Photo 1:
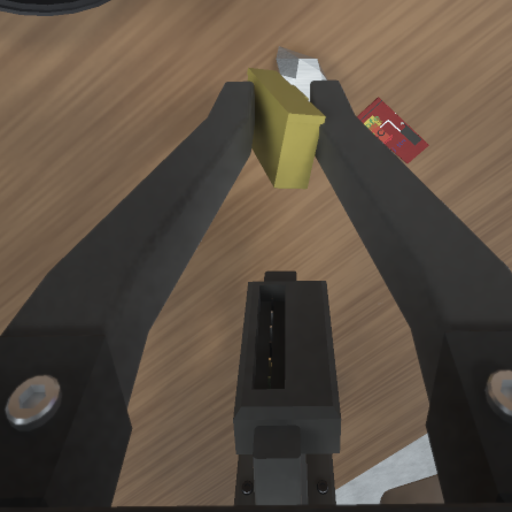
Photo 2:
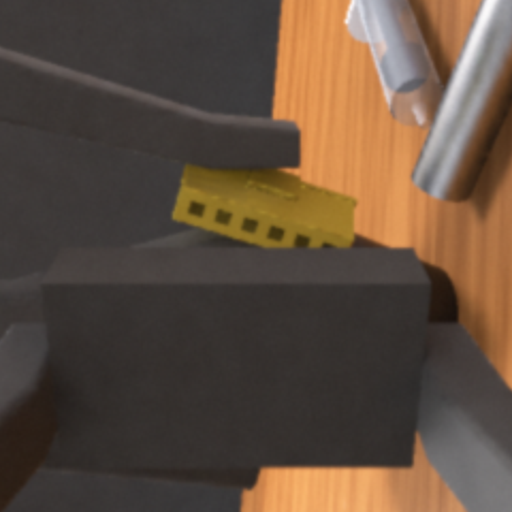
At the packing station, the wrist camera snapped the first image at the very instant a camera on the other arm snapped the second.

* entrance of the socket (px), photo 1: (270, 330)
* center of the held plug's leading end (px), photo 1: (269, 154)
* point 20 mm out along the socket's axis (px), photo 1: (268, 280)
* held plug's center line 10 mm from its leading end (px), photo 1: (275, 120)
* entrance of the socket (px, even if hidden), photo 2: (249, 362)
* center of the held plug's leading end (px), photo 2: (262, 229)
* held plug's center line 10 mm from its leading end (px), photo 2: (266, 207)
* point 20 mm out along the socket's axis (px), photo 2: (249, 310)
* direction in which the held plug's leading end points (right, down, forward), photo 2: [-0.09, 0.62, -0.78]
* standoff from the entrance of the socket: 61 mm
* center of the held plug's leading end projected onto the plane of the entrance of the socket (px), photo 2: (266, 355)
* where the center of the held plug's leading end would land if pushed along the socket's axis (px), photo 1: (274, 323)

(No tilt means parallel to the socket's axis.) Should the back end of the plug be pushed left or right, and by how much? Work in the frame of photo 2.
Left, 5°

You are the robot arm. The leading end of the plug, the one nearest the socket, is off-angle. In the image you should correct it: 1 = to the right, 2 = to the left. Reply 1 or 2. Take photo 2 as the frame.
1

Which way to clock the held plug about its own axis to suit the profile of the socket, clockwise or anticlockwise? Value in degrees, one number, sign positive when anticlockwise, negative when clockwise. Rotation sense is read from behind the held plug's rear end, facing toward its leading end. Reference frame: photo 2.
-17

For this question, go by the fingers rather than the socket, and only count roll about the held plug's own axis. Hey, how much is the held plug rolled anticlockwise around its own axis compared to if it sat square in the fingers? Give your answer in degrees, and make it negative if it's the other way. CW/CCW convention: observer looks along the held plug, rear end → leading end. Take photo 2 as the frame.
18

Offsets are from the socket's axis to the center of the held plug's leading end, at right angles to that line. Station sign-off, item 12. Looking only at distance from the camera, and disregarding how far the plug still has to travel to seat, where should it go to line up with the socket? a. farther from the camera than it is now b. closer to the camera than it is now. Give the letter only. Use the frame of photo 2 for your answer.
a

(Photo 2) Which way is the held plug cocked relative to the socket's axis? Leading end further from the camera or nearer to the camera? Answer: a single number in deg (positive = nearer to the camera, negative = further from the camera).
-11

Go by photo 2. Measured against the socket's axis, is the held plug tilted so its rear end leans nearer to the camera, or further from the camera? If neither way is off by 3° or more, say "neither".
nearer

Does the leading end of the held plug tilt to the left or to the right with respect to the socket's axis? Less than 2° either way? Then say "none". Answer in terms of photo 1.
left
